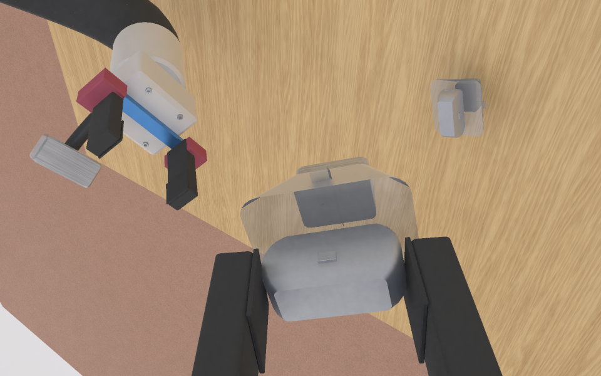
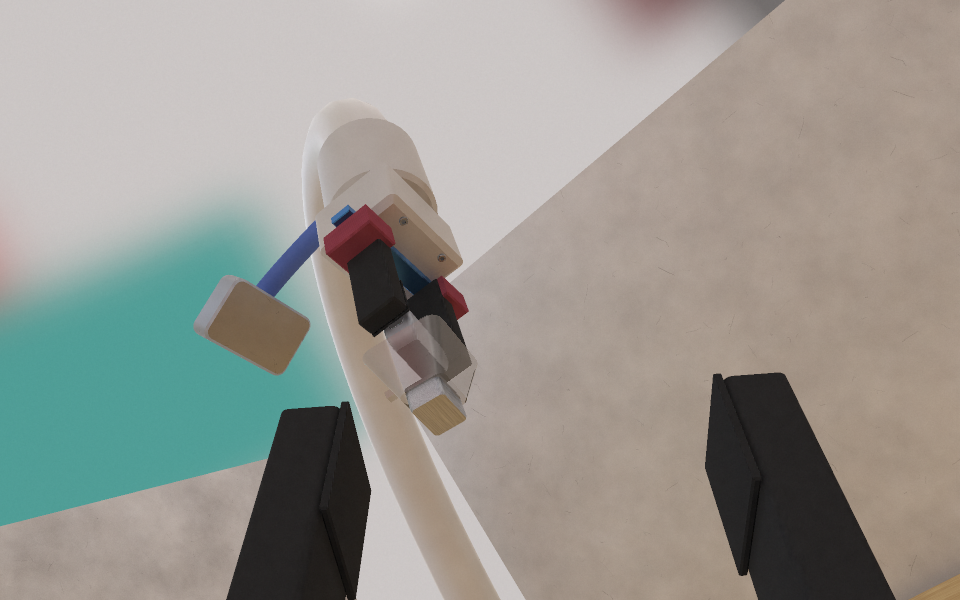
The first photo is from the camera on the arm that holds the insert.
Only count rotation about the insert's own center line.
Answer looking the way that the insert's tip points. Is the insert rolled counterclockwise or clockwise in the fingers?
Counterclockwise
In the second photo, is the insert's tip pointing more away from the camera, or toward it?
Toward
